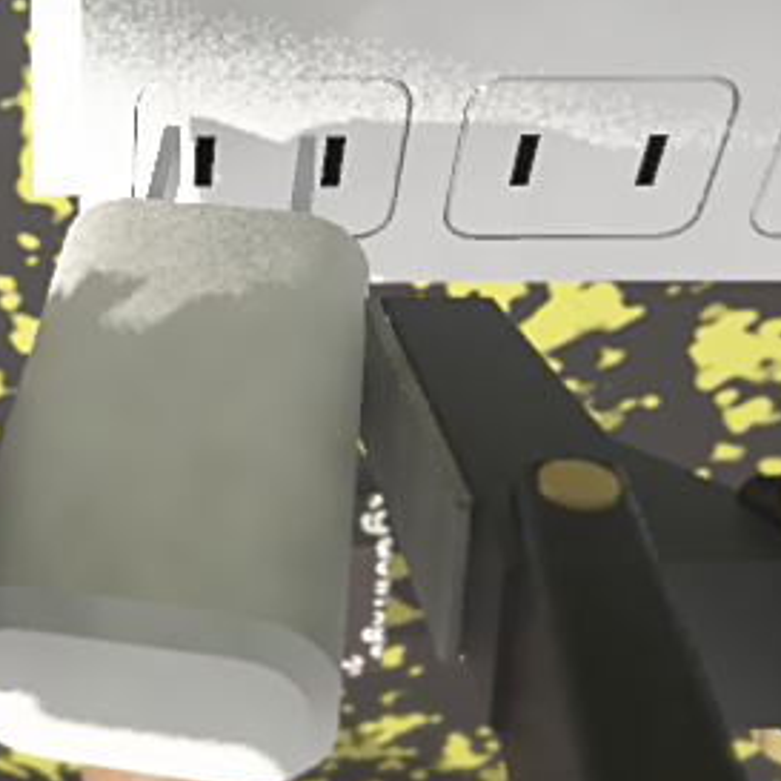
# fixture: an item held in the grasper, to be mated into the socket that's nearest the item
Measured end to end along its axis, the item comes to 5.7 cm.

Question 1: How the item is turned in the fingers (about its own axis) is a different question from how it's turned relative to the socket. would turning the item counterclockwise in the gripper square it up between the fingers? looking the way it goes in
no
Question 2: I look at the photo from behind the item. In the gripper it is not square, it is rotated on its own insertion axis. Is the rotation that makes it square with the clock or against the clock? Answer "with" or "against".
with
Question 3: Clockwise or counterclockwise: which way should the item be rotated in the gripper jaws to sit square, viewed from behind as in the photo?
Clockwise
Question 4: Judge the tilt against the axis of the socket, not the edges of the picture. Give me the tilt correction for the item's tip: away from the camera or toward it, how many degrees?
Toward the camera, 4°
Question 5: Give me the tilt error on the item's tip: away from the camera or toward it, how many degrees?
Away from the camera, 4°
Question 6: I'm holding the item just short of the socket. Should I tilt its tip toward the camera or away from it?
Toward the camera.
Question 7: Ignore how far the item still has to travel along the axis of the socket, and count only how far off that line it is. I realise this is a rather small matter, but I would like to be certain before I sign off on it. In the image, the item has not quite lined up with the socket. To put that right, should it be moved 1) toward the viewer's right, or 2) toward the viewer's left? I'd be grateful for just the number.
1
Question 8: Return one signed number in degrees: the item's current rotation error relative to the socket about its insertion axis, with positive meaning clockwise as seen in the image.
-4
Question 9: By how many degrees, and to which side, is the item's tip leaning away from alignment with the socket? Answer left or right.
11 degrees, right
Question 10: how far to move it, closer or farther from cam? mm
farther, 5 mm
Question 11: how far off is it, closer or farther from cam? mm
closer, 5 mm
